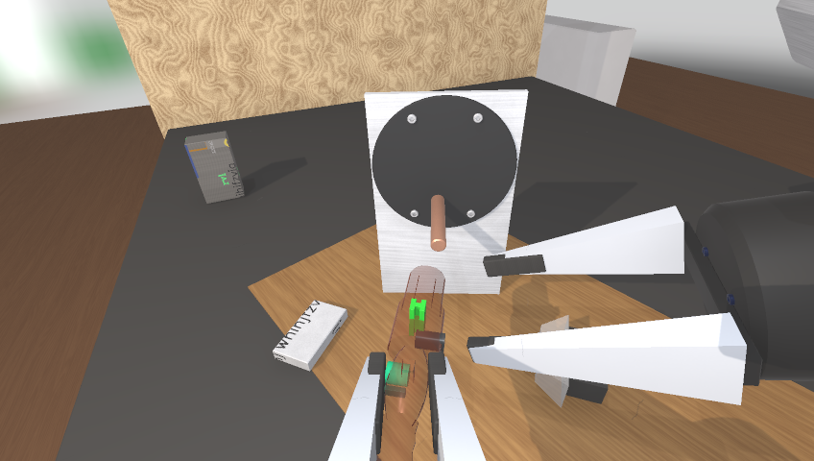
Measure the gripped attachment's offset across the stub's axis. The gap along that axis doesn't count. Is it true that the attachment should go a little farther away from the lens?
No
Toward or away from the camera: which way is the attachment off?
Away from the camera
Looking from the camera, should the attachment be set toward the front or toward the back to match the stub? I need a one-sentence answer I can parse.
It should be set toward the front.
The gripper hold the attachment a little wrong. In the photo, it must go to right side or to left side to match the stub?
Right side
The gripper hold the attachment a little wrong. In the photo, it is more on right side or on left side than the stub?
Left side
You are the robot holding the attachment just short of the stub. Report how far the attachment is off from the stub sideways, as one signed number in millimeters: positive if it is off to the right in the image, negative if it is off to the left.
-6.1 mm
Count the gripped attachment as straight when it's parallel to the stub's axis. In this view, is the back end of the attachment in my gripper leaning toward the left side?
Yes
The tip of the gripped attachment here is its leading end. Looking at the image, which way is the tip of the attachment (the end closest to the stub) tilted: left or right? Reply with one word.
right
